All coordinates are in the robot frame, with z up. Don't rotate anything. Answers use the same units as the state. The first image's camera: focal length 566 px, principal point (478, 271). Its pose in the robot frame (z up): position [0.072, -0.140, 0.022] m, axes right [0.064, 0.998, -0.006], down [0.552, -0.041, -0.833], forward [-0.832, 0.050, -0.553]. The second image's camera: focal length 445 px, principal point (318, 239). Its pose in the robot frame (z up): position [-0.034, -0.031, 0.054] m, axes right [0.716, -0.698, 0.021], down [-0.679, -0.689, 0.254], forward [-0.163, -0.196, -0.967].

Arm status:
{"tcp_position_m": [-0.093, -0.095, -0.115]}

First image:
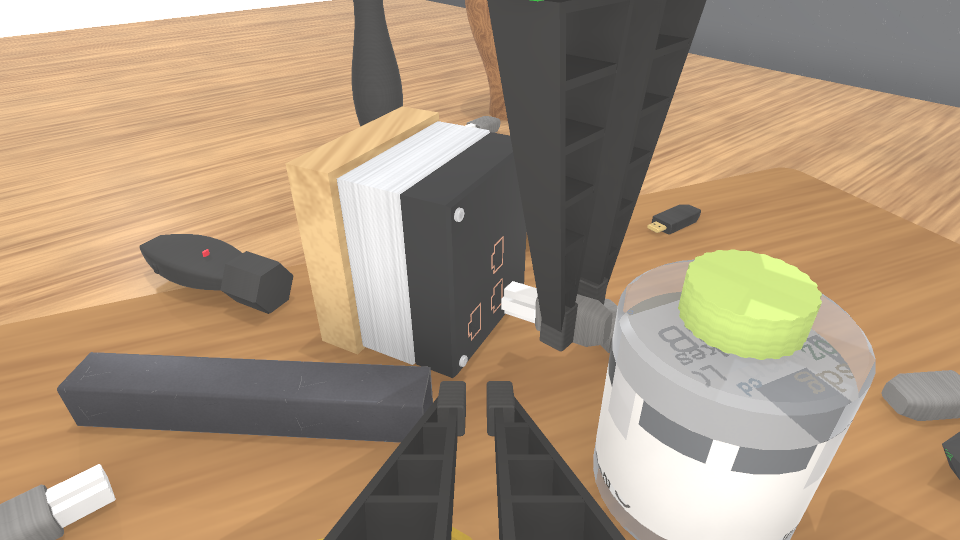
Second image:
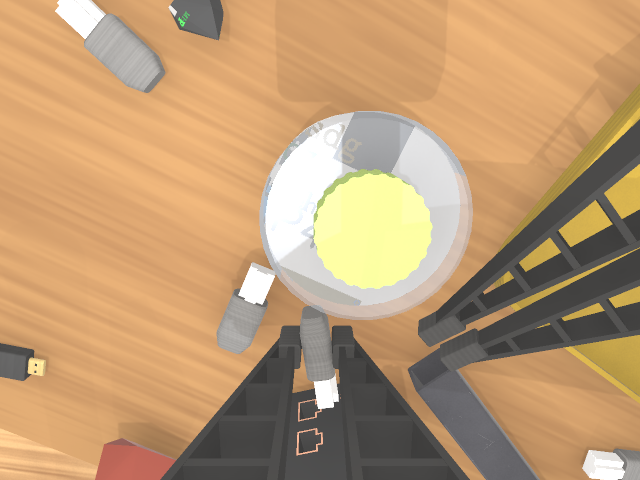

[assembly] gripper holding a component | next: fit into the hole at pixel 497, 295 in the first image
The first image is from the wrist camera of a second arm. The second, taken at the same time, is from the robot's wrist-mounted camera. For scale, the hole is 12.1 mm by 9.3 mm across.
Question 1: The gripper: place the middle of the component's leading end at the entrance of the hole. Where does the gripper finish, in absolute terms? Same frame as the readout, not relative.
[-0.107, -0.098, -0.124]
